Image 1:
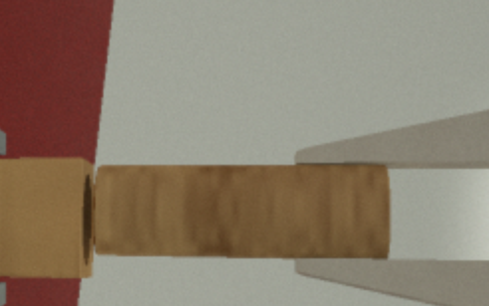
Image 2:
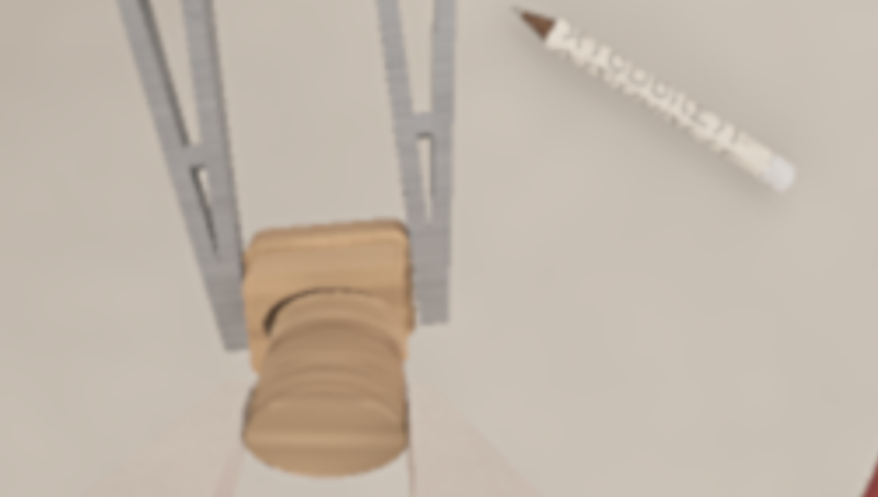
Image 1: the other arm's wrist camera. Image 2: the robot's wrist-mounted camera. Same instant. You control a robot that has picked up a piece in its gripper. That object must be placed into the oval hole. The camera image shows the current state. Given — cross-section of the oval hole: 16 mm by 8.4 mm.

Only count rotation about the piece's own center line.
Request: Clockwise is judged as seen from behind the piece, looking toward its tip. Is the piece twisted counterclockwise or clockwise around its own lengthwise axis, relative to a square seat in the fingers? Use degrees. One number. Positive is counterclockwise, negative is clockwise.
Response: 0
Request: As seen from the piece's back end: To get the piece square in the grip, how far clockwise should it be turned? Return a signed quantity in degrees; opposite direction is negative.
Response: 0
